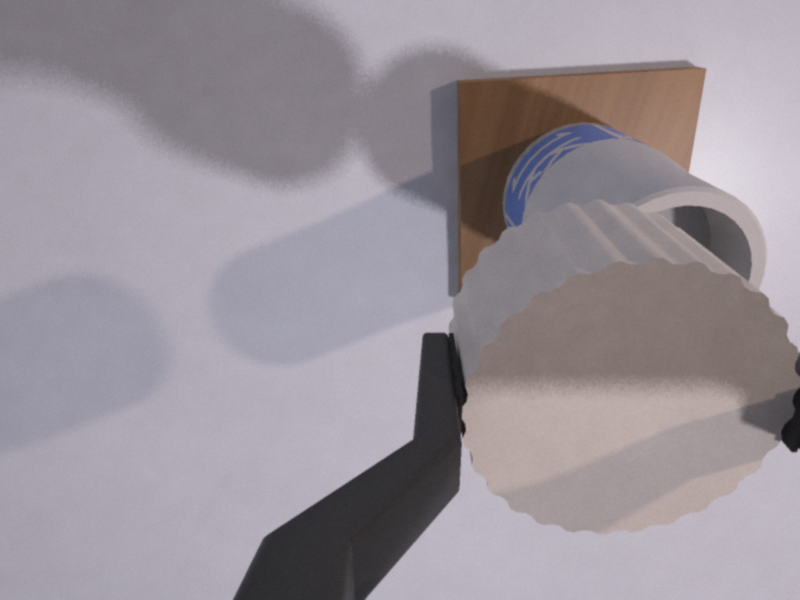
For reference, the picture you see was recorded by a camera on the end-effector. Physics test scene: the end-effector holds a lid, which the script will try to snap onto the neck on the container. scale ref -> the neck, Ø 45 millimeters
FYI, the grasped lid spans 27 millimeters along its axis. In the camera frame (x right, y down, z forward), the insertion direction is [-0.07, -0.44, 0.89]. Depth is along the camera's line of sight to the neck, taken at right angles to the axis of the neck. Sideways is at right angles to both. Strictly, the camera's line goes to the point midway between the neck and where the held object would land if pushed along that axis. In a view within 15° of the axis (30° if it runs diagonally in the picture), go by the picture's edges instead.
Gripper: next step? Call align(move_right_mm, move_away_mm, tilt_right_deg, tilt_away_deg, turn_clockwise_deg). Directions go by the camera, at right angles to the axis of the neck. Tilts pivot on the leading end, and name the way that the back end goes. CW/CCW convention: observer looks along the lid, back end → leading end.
align(19.8, 21.2, 2, 3, 0)
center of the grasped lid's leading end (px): (579, 327)
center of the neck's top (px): (671, 283)
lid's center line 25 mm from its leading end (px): (621, 403)
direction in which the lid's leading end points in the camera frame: [0.00, -0.44, 0.90]
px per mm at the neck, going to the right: 4.6
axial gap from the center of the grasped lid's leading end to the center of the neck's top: 21.0 mm
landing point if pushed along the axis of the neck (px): (548, 281)
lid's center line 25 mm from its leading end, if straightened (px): (632, 404)
